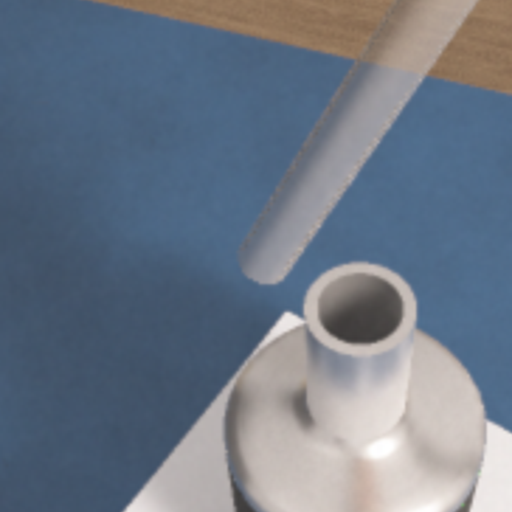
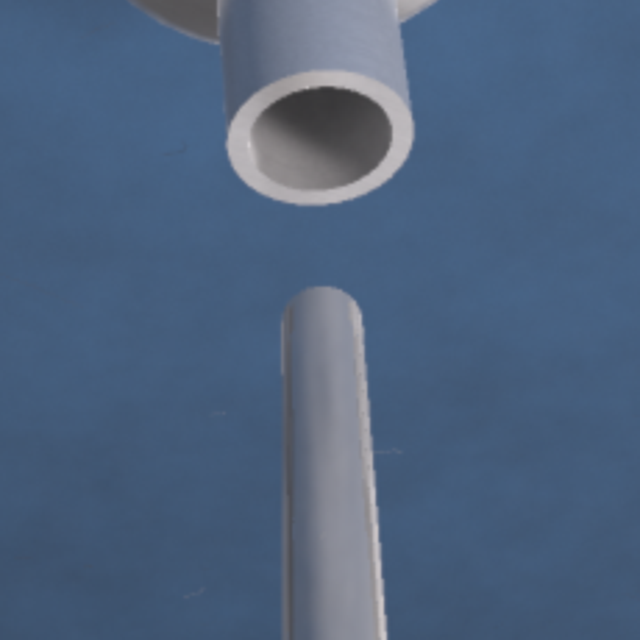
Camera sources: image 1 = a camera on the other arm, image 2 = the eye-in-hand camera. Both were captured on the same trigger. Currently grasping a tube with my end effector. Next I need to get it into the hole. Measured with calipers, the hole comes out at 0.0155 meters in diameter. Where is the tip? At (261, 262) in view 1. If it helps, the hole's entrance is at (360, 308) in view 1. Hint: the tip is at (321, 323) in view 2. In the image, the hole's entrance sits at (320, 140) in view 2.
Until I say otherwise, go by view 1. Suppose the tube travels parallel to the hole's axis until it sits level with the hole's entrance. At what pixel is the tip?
(264, 299)

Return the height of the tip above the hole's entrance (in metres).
0.0109 m

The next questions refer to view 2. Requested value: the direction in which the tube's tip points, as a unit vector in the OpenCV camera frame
[0.00, -0.61, 0.79]

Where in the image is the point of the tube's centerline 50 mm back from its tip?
(332, 578)

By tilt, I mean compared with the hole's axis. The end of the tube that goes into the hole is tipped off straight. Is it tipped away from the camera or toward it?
away

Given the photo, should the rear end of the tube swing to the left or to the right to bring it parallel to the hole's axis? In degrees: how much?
right, 1 degree

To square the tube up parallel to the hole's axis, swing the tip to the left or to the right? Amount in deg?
left, 1 degree

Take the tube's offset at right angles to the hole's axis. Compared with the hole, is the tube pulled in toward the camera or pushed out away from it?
Pushed out

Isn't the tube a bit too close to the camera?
No

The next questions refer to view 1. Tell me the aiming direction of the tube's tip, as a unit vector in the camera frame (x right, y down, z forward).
[-0.42, 0.48, 0.78]

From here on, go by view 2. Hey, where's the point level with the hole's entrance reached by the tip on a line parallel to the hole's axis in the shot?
(314, 247)

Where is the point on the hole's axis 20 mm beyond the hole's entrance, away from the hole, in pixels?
(335, 288)

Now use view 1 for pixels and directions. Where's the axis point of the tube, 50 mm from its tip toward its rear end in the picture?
(400, 52)

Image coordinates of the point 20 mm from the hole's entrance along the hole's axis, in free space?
(363, 237)

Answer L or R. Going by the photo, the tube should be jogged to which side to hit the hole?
R

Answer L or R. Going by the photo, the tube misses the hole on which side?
L
